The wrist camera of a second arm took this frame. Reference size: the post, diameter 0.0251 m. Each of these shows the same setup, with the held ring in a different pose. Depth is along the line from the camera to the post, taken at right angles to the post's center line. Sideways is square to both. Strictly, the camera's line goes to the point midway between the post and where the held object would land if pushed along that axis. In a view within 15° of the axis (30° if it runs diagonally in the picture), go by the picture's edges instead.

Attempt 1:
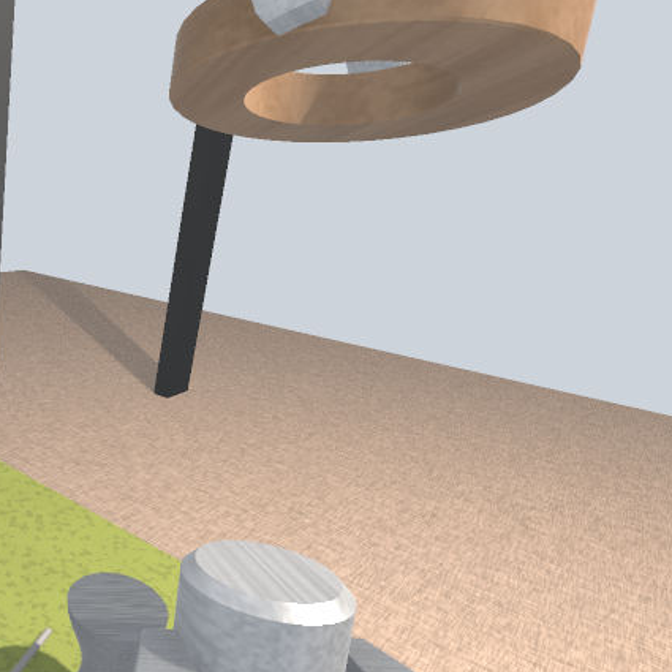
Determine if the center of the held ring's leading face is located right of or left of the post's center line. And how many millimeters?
2 mm right
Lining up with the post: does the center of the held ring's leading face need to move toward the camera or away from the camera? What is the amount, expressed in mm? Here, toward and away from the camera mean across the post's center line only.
3 mm toward
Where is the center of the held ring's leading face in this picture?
(344, 97)
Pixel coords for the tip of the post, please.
(265, 568)

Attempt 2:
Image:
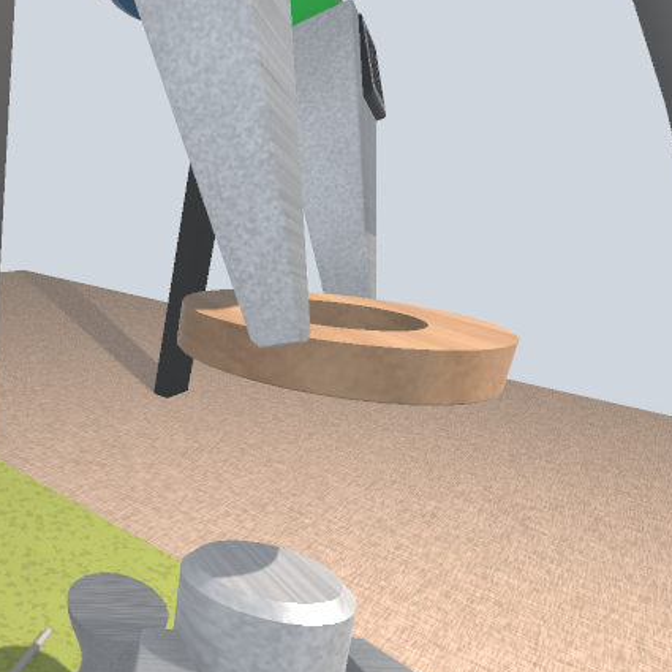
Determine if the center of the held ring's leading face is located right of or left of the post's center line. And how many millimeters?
4 mm right
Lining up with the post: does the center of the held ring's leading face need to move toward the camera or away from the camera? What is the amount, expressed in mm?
17 mm toward
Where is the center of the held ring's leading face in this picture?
(322, 357)
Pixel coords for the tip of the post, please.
(265, 568)
